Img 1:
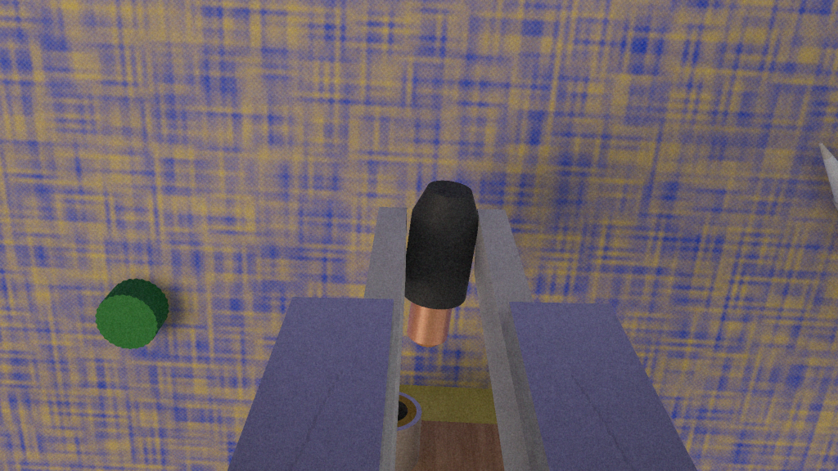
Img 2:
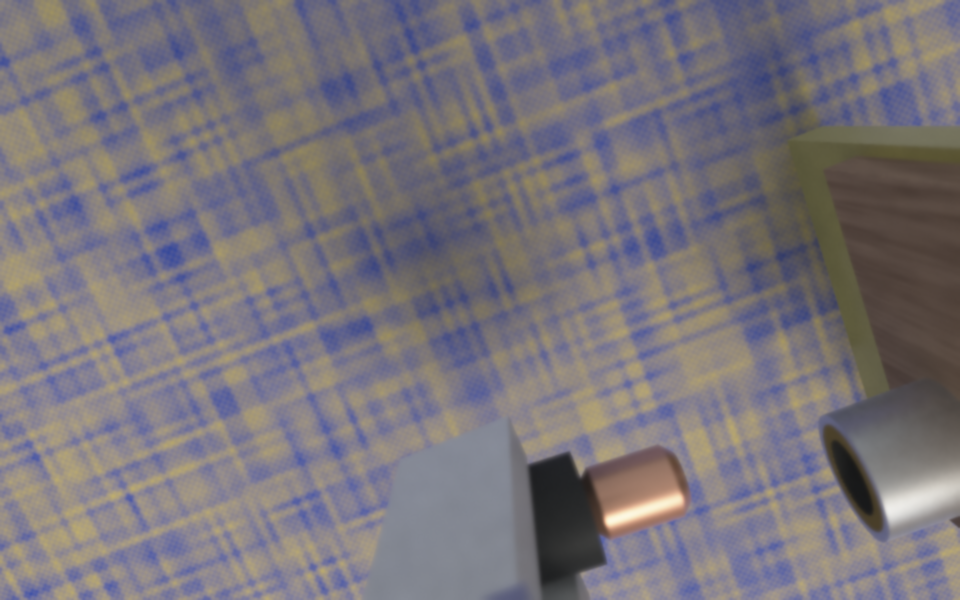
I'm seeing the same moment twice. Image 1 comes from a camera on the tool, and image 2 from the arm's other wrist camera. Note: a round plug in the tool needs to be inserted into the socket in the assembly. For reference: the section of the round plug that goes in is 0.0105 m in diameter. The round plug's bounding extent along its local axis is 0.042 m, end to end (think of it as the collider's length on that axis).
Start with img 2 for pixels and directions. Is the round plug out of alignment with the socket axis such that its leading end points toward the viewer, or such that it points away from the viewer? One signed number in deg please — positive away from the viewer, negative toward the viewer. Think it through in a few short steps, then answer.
If it were straight, the round plug would be seen about 86° from end-on
It's seen about 81° from end-on
Its rear end leans 86 - 81 = 5° toward the viewer, so its leading end points away from the viewer
Answer: 5
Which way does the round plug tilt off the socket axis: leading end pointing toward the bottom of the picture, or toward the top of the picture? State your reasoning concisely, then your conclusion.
Leading end at [680, 476]
20 mm back along its center line: [547, 519]
If it were straight, that would be at [549, 524]
The difference has a component of 5.5 px toward the top of the picture
At about 7.24 px/mm, that's 5.5 / 7.24 = 0.8 mm
Its rear end leans asin(0.8 / 20) = 2° that way, so its leading end points toward the bottom of the picture
Answer: Down
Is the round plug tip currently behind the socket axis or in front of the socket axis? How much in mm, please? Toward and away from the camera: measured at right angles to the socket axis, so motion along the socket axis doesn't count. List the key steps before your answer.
Img 2: leading end at [680, 476], socket at [851, 477]
Img 1: leading end at [426, 338], socket at [387, 410]
Let g be the gap along the axis, d the offset away from img 2's camera, and s the offset downward in img 2
s ≈ -8.0 mm
In img 2 it looks 20.8 mm out along the axis: 0.97 g + 0.25 d + 0.01 s = 20.8
In img 1 it looks 9.3 mm across the axis (right is positive): -0.48 d - 0.88 s = 9.3
Solving: g = 22.7 mm, d = -4.7 mm
Answer: In front, 4.7 mm
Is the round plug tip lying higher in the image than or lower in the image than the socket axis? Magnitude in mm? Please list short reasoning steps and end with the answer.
Leading end at [680, 476], socket at [851, 477]
Gap along the axis ≈ 22.7 mm
Pushed straight in, it lands at [834, 420]
Its miss has a component of 59.6 px toward the top of the picture
Scale that way ≈ 7.46 px/mm
Offset = 59.6 / 7.46 = 8.0 mm
Answer: Higher, 8.0 mm
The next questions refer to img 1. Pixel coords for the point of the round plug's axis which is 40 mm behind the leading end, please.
[448, 197]
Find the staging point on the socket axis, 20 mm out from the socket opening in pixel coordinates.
[389, 345]
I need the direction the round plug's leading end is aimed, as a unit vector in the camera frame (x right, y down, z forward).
[-0.13, 0.90, 0.43]
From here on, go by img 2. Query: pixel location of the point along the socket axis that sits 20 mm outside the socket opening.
[719, 525]
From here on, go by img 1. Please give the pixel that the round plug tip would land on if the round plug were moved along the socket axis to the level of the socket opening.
[421, 412]
